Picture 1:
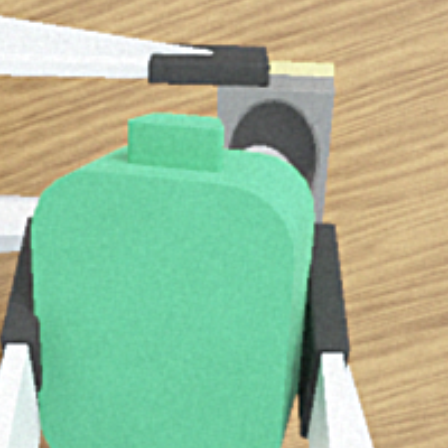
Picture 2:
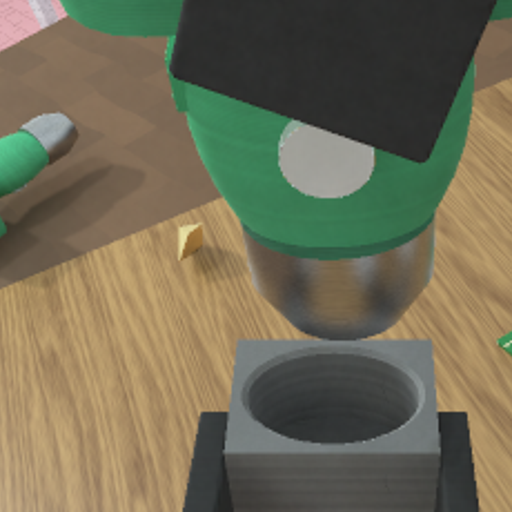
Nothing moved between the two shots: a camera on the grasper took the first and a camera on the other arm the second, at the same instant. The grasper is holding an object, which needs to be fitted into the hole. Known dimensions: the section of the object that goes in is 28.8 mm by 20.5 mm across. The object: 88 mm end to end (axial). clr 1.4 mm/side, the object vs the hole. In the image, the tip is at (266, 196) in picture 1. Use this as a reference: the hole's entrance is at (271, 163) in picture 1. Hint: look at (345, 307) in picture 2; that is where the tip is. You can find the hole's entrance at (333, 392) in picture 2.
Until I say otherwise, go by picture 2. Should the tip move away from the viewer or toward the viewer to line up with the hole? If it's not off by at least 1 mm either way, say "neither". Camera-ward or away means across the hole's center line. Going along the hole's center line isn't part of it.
neither

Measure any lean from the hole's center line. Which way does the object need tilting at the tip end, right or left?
Left

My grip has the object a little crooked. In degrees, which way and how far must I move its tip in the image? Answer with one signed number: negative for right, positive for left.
3°

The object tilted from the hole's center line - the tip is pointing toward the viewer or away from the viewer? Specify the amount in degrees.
8° away

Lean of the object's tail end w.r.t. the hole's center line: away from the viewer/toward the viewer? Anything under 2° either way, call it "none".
toward
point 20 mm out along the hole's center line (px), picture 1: (266, 187)
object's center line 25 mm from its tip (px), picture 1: (243, 228)
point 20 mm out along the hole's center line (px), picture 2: (331, 307)
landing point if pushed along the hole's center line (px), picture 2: (346, 393)
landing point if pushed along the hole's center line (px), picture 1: (270, 171)

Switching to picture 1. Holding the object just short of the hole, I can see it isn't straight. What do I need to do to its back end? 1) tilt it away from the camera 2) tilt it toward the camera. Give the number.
1
